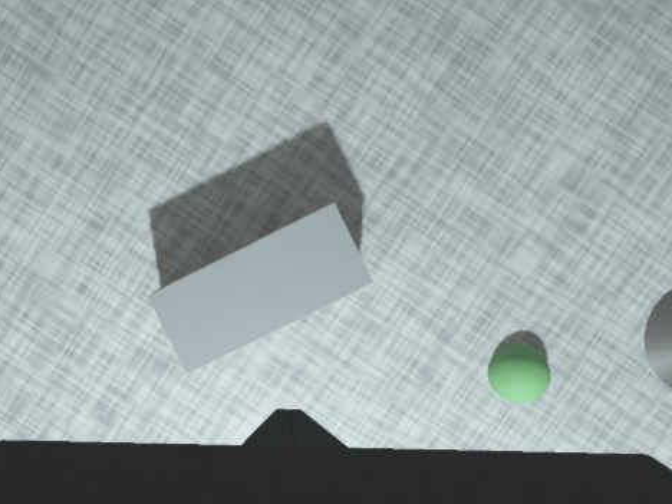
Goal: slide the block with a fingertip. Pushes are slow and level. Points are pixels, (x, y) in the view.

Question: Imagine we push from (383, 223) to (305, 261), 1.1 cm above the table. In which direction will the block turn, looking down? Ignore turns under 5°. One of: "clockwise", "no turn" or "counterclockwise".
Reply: no turn
